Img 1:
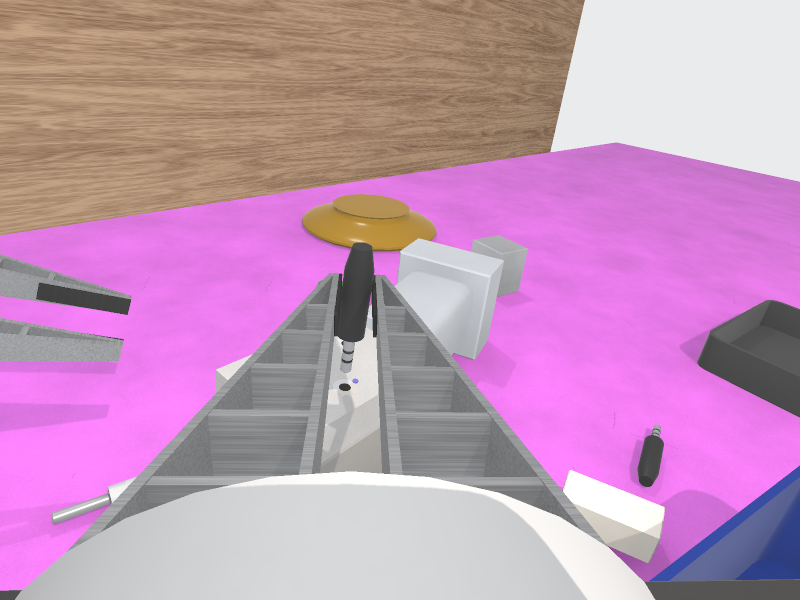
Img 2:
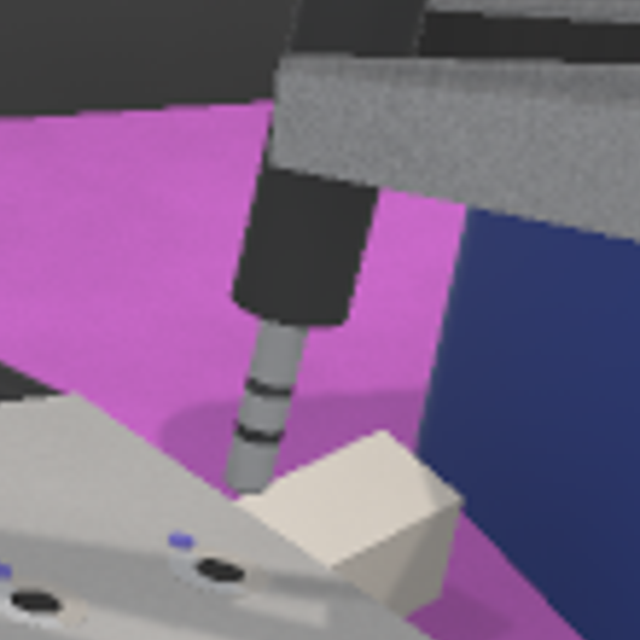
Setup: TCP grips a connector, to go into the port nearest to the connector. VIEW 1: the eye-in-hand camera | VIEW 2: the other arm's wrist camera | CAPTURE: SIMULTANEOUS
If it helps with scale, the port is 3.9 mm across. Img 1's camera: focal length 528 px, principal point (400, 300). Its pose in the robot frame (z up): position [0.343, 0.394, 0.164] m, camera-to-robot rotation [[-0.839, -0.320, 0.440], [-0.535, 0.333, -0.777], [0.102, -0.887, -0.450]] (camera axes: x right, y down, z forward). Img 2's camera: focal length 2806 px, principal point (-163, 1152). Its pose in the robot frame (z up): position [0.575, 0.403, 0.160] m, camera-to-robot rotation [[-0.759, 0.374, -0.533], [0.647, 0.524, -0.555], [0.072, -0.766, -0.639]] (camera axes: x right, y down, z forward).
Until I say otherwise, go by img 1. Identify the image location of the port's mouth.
(344, 387)
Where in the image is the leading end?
(345, 370)
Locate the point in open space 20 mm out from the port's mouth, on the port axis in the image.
(351, 336)
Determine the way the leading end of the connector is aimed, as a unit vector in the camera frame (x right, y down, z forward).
[-0.16, 0.86, 0.49]
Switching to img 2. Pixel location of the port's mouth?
(219, 571)
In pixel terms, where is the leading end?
(245, 488)
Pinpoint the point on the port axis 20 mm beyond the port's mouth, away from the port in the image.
(280, 316)
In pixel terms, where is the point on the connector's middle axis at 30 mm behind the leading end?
(344, 76)
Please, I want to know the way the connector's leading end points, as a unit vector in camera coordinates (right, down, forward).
[-0.14, 0.79, 0.60]
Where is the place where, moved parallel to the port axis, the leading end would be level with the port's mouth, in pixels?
(224, 575)
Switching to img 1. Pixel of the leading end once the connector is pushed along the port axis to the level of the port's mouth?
(343, 388)
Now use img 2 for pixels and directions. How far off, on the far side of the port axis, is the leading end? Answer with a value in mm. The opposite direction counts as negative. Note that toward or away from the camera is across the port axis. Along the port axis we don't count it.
-1
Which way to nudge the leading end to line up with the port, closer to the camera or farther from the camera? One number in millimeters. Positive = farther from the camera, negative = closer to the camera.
1
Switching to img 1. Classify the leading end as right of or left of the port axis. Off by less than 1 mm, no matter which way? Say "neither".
neither
